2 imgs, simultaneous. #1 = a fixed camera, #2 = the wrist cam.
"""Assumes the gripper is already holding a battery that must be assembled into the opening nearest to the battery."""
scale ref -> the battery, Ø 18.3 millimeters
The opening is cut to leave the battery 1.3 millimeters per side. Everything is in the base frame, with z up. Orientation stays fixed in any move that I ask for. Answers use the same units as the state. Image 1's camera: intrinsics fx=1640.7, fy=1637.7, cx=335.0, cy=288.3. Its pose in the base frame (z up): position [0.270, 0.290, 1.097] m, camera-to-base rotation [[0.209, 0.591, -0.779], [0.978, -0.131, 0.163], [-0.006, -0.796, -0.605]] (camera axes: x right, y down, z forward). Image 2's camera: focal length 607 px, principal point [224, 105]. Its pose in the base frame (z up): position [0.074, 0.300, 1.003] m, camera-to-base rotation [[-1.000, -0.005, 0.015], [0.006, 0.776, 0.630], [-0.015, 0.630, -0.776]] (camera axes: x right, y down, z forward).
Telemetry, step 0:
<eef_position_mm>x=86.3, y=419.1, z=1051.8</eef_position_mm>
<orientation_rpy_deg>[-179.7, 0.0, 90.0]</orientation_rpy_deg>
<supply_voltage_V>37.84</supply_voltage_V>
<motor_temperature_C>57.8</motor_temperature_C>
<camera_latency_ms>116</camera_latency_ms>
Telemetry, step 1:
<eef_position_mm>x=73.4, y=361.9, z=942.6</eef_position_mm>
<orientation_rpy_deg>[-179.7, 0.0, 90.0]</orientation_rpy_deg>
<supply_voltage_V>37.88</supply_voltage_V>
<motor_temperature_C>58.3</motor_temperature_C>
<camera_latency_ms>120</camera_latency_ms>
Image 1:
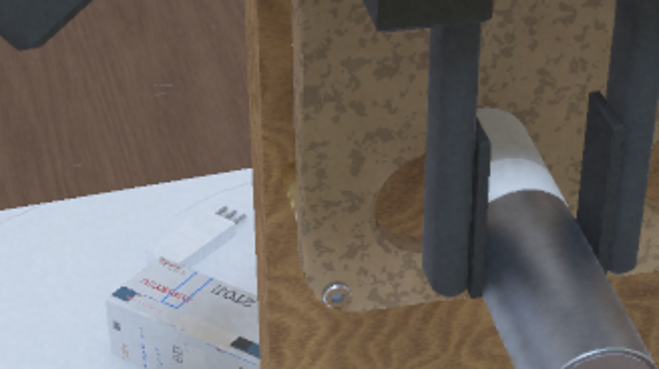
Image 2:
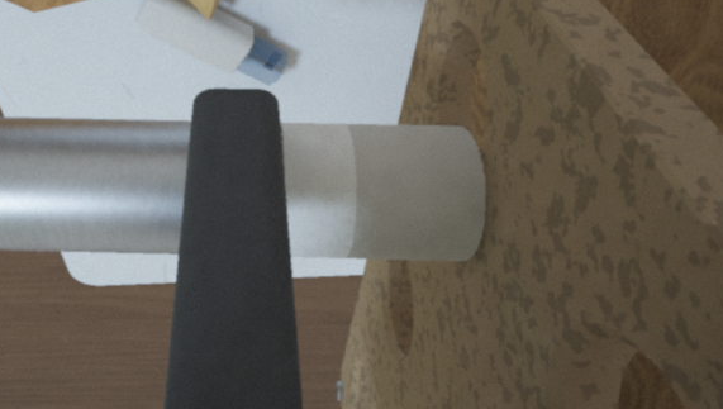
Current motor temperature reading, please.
58.3 C

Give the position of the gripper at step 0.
x=86.3, y=419.1, z=1051.8
